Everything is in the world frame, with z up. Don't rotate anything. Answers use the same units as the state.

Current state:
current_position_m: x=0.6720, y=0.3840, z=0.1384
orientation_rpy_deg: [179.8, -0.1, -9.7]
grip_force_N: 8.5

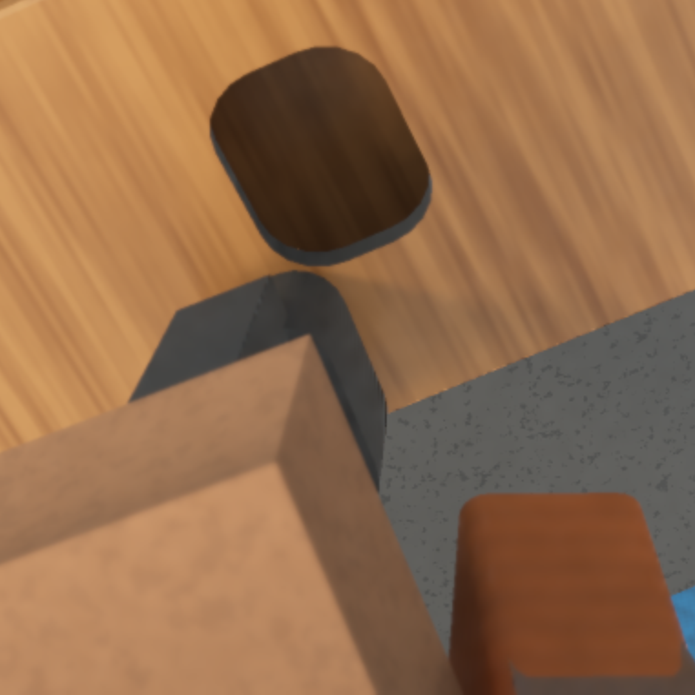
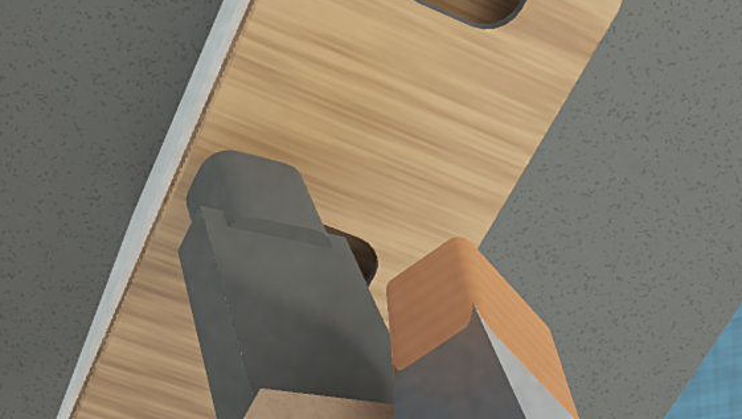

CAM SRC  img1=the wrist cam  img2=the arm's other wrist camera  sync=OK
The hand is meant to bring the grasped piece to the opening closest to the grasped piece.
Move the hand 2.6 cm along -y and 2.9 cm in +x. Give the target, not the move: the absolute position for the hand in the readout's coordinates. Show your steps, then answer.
Now at x=0.6720, y=0.3840, z=0.1384
Move by x=0.0290, y=-0.0260, z=0.0000
x: 0.6720 + 0.0290 = 0.7010
y: 0.3840 - 0.0260 = 0.3580
z: 0.1384 + 0.0000 = 0.1384
Answer: x=0.7010, y=0.3580, z=0.1384

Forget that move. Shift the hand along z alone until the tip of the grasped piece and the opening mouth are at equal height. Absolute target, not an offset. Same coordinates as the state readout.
x=0.6720, y=0.3840, z=0.1361

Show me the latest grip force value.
8.5 N
